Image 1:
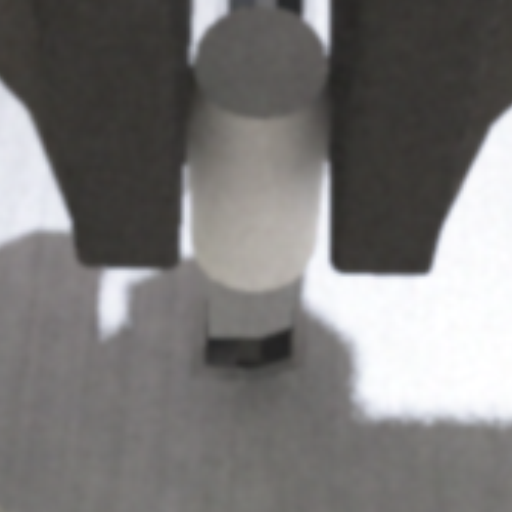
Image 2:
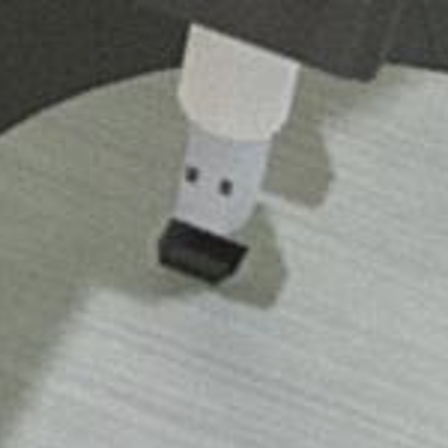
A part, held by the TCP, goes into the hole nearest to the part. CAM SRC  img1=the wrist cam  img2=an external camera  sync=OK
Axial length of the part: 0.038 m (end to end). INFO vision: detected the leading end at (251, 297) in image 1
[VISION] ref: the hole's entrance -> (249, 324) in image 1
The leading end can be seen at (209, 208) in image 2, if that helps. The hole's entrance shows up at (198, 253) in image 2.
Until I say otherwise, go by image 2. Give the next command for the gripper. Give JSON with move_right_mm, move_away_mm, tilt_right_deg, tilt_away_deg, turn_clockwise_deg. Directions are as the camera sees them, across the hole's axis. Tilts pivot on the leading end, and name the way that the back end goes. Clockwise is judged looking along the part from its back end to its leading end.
{"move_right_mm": 0.0, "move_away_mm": 0.0, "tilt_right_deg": 0, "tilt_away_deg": 0, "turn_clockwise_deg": 1}
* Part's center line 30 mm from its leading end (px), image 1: (258, 122)
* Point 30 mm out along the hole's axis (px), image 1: (256, 162)
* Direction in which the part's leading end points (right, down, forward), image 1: [-0.02, 0.52, 0.85]
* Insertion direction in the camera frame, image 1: [-0.02, 0.52, 0.85]
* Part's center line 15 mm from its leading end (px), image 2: (237, 80)
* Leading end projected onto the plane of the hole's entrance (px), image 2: (198, 254)
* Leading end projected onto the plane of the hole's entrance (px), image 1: (250, 324)
